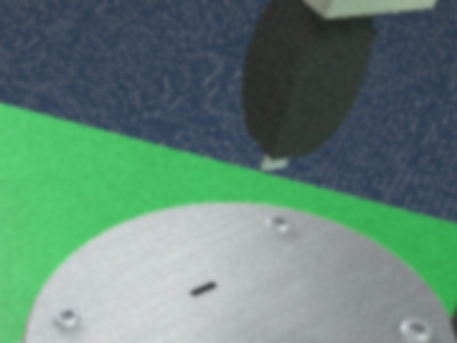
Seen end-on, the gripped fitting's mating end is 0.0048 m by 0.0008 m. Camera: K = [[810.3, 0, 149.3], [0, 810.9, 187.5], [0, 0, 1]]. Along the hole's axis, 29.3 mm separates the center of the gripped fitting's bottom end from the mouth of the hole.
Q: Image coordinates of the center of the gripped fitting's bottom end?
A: [273, 166]

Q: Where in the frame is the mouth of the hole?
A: [203, 289]

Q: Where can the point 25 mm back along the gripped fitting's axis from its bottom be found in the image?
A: [313, 35]

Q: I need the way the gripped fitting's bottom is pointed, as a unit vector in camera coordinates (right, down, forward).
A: [-0.15, 0.76, 0.63]

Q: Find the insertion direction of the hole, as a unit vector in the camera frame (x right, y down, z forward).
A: [0.02, 0.82, 0.57]

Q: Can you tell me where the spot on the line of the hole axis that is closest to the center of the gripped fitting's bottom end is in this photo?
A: [205, 160]

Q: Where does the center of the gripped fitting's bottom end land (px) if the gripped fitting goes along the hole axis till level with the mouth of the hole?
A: [263, 296]

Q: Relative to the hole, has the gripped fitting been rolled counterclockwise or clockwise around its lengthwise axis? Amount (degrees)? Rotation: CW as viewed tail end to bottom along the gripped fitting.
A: Can't tell exactly from this view: probably between 24° clockwise and 11° counterclockwise. A closer look or another angle would help.

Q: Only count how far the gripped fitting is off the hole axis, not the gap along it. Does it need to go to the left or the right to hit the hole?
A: left

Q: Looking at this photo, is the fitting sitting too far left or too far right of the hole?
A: It's sitting too far right.

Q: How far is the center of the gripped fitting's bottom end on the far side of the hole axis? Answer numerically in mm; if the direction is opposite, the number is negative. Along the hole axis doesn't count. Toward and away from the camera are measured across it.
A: -1.1

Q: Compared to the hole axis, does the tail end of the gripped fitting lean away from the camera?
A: No

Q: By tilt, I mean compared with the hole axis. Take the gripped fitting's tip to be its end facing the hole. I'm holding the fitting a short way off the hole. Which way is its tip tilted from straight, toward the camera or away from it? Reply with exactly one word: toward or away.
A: away

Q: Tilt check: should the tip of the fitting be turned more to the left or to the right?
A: right

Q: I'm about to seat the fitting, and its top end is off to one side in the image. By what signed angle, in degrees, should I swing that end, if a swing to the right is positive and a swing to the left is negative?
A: -10°
